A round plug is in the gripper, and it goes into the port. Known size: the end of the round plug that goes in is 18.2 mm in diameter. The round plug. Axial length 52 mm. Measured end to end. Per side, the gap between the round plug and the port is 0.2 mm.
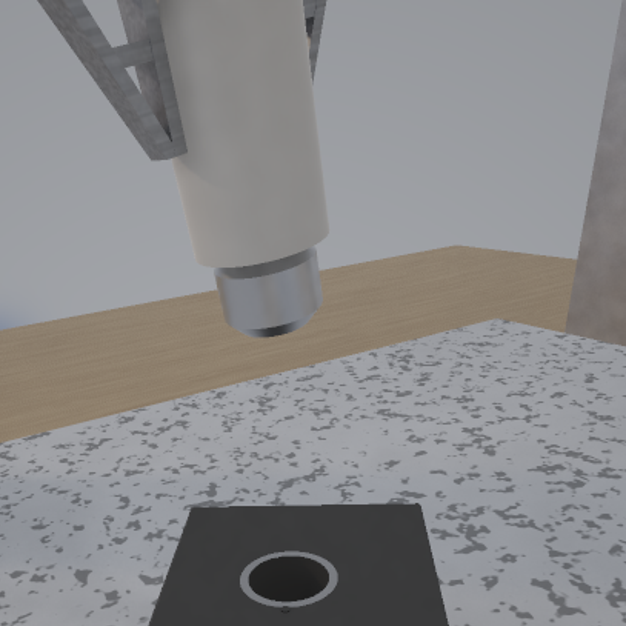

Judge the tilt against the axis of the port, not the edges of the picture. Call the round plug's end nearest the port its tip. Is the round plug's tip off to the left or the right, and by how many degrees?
The right, 7.1°
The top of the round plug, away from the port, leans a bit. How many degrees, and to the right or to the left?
7.1° to the left
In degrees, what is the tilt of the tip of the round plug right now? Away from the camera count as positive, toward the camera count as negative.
+6.7°
